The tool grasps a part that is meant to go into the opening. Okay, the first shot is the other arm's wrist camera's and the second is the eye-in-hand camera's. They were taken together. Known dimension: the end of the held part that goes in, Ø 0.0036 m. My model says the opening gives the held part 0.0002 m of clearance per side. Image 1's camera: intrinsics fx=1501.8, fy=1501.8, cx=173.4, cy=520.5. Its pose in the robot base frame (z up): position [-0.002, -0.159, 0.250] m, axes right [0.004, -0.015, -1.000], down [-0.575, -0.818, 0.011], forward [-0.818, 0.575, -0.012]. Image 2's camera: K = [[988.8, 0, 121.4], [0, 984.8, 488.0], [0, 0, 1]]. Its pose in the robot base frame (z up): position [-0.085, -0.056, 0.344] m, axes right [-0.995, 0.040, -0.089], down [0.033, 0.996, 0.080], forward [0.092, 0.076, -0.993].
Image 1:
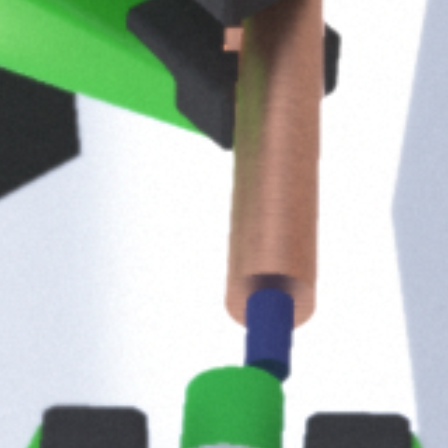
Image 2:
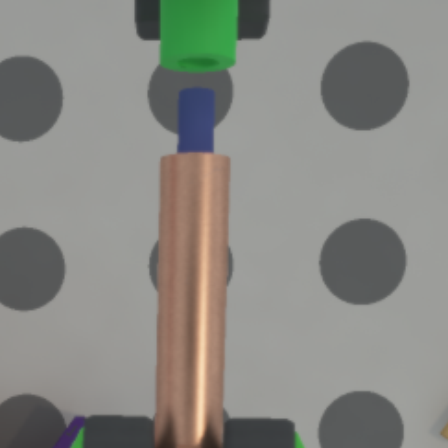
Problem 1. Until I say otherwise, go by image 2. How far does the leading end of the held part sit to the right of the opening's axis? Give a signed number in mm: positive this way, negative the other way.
0.0
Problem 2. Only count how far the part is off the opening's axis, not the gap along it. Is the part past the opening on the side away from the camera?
Yes
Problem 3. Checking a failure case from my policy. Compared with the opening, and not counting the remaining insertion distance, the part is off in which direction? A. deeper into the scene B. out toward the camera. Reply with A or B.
A
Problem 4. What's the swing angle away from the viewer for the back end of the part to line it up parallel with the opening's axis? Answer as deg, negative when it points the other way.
0
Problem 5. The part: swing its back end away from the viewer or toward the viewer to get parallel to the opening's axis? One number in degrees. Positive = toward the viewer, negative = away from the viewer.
0
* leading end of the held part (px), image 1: (267, 373)
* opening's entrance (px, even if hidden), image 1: (234, 395)
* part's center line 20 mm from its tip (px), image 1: (276, 172)
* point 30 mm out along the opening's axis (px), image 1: (254, 102)
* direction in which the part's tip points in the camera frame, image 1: [-0.07, 0.85, -0.52]
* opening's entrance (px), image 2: (197, 63)
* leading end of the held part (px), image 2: (196, 91)
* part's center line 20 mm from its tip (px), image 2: (192, 295)
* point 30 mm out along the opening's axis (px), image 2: (190, 372)
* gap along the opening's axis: 2.2 mm
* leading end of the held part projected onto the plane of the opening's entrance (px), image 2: (197, 68)
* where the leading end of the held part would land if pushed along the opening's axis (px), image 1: (265, 397)
